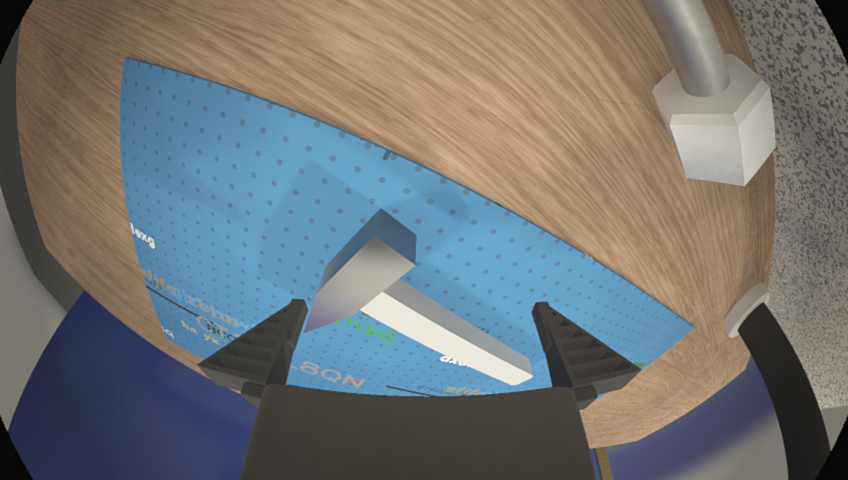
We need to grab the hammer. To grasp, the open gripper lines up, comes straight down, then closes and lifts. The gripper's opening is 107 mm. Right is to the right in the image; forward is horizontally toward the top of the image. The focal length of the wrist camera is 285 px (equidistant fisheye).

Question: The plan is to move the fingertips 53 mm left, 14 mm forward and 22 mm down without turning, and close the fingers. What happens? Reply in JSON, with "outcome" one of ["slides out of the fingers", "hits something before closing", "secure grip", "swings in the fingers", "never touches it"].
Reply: {"outcome": "secure grip"}
